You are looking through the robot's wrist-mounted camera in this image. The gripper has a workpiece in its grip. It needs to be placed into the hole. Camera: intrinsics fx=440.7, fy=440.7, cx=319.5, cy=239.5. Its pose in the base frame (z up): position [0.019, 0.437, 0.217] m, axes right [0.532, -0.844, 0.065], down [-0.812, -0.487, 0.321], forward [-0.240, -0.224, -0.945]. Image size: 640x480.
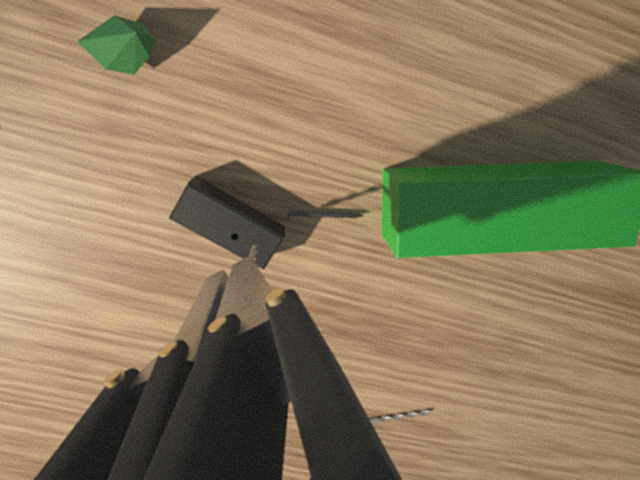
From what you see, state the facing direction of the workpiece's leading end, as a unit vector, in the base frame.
[0.00, 0.00, -1.00]
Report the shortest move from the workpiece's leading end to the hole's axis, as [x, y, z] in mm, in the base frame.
[-4.1, 9.3, 0.0]
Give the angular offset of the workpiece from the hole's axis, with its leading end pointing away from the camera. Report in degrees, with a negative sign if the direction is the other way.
0.0
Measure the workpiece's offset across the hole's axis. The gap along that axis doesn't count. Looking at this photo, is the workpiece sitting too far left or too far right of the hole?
It's sitting too far right.
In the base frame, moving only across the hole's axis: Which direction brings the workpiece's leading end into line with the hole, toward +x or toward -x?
-x
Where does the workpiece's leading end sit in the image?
x=255, y=246
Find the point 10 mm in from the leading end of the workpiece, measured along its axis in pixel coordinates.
x=253, y=253
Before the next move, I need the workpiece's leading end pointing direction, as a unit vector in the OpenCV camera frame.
[-0.06, -0.32, 0.94]
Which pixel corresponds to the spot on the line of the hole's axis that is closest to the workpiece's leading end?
x=232, y=243
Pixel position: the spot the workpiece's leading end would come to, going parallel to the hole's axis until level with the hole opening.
x=256, y=239
